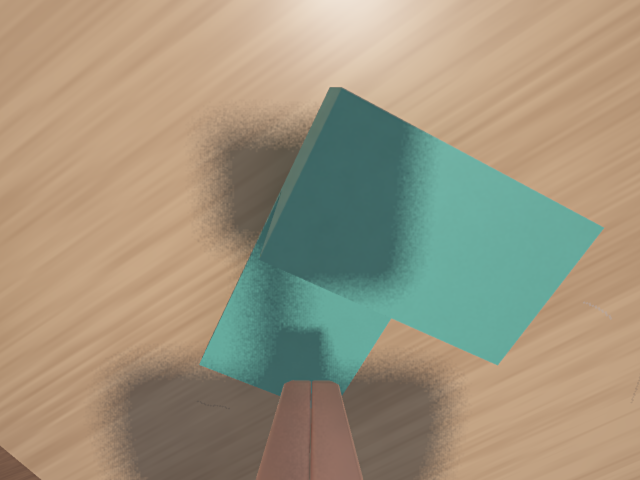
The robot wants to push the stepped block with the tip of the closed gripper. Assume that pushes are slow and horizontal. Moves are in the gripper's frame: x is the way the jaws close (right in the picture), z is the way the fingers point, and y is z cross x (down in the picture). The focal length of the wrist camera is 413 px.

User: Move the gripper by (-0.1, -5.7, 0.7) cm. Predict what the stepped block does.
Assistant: It slides, and turns clockwise by about 25° (seen from above).
